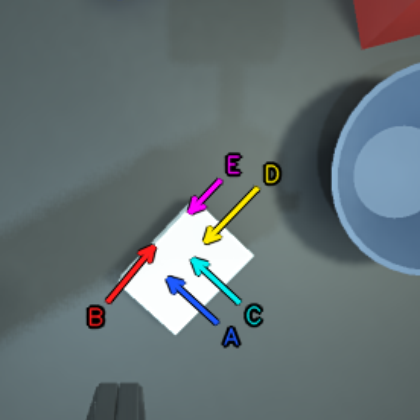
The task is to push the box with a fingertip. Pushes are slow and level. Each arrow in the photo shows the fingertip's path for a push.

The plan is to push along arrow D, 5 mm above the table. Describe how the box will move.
It slides along with almost no turn.
